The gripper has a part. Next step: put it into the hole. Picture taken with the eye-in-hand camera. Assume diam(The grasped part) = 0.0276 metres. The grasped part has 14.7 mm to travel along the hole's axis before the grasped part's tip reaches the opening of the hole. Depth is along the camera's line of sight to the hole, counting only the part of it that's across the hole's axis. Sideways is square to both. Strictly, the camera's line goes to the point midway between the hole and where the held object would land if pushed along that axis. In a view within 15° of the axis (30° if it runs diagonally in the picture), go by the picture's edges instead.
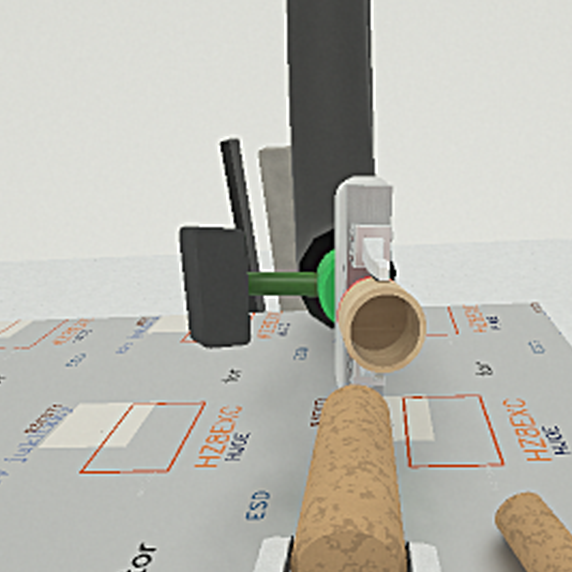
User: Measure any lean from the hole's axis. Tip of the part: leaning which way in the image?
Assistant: Right
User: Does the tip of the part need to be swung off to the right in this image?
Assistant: No.
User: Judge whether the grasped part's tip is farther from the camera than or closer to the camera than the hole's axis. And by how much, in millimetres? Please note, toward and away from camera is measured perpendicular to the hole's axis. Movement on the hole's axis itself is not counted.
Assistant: Farther, 21.3 mm
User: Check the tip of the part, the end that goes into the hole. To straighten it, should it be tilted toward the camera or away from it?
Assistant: Toward the camera
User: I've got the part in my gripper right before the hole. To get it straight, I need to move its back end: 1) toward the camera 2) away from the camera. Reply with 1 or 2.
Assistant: 2
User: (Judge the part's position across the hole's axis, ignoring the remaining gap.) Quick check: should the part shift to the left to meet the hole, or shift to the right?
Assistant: It should shift to the right.
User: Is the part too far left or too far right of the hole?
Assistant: left
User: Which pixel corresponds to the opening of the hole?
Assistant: (385, 331)
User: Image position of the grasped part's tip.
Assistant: (355, 416)
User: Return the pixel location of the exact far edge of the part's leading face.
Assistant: (367, 441)
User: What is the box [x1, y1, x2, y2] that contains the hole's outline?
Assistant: [350, 294, 420, 366]
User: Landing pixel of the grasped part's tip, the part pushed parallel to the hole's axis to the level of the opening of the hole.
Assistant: (351, 403)
